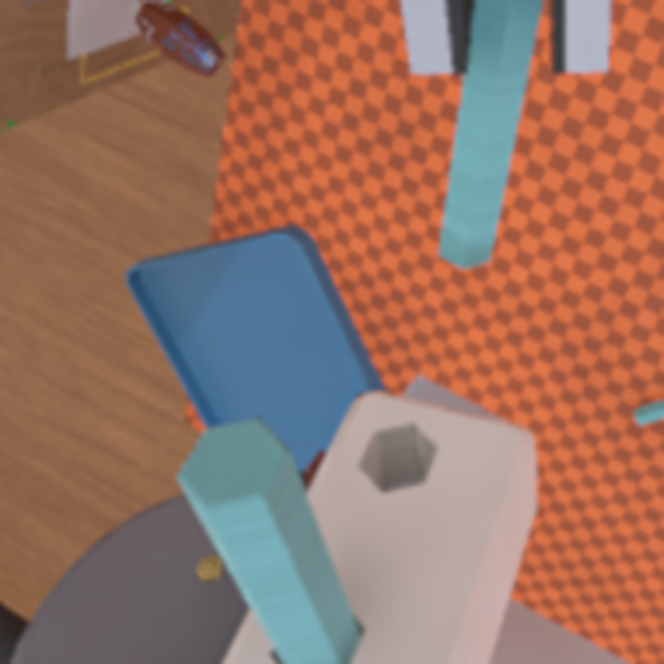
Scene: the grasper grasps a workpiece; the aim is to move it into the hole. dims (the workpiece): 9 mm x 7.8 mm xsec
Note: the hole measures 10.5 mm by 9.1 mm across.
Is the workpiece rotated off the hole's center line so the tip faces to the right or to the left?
left

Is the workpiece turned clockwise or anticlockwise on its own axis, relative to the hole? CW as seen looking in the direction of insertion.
anticlockwise

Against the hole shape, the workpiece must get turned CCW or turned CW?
CW

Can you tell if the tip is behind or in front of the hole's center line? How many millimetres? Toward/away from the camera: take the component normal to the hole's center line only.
behind, 31.7 mm

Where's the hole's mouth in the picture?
(398, 457)

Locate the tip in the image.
(464, 249)

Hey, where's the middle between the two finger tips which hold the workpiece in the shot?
(511, 36)

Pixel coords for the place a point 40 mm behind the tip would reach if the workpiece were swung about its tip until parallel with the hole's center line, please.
(442, 26)

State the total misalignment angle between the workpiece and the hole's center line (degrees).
10.9°

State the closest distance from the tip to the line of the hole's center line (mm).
34.4 mm
